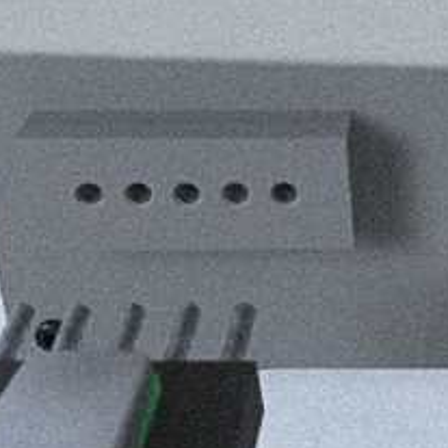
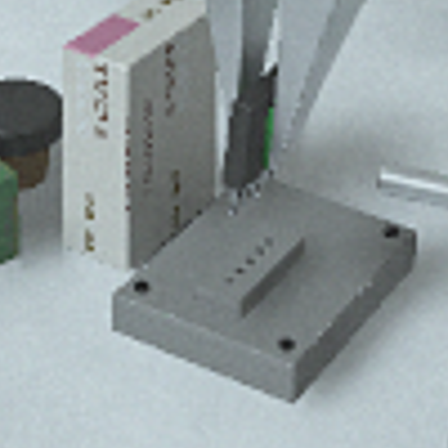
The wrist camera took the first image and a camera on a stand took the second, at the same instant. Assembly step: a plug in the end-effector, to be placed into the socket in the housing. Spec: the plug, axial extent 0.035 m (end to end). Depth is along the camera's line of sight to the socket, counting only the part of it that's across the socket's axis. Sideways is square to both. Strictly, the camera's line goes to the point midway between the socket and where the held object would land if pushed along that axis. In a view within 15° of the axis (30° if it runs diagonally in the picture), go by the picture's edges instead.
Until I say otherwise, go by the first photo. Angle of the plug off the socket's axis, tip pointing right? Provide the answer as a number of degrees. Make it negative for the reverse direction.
-3
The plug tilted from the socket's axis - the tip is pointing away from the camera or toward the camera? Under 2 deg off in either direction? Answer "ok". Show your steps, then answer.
If it were straight, the plug would be seen about 39° from end-on
It's seen about 45° from end-on
Its rear end leans 45 - 39 = 6° away from the camera, so its tip points toward the camera
Answer: Toward
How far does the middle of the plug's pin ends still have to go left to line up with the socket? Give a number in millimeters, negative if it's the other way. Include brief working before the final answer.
Tip at (135, 311), socket at (187, 195)
Gap along the axis ≈ 20.4 mm
Pushed straight in, it lands at (186, 195)
Its miss has a component of 1.3 px left
Scale that way ≈ 9.8 px/mm
Offset = 1.3 / 9.8 = 0.1 mm
Answer: -0.1
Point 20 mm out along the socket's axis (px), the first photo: (137, 308)
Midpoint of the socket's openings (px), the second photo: (251, 260)
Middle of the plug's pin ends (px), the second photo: (252, 194)
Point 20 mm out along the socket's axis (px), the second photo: (252, 195)
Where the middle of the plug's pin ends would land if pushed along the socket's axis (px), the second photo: (250, 260)
